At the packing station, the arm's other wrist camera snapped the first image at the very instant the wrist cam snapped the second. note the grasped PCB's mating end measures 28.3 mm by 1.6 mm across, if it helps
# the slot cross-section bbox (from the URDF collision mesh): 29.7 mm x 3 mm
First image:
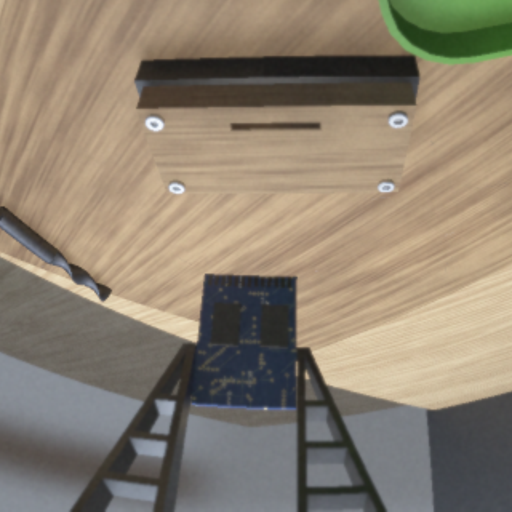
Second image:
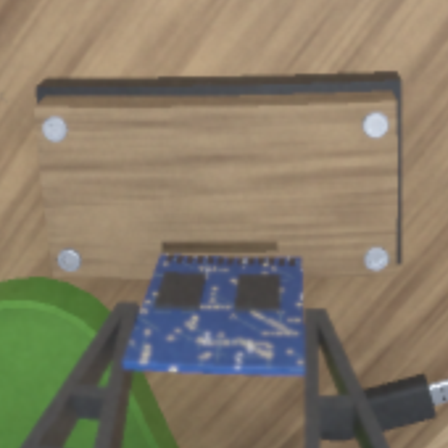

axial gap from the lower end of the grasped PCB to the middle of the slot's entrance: 45 mm
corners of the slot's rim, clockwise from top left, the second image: [161, 242], [276, 242], [277, 252], [162, 253]
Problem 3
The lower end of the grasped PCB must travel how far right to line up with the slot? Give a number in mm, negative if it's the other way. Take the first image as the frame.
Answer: 5
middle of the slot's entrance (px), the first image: [275, 126]
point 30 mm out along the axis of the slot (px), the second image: [207, 303]
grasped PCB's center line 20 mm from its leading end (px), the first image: [247, 337]
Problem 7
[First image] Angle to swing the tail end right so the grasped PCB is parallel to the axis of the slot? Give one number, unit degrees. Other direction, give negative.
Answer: 0.0
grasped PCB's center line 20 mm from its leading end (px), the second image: [223, 307]
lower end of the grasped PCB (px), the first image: [250, 276]
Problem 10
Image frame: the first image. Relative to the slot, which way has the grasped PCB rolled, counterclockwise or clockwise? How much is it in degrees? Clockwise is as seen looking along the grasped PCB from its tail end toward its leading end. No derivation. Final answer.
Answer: clockwise, 2.1°
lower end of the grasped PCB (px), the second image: [230, 259]
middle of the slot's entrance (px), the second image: [218, 248]
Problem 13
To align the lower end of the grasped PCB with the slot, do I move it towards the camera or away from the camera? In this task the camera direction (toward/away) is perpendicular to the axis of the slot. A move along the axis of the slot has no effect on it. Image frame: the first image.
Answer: towards
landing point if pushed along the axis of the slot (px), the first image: [258, 161]
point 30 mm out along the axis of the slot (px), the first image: [272, 202]
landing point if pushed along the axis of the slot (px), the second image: [243, 182]
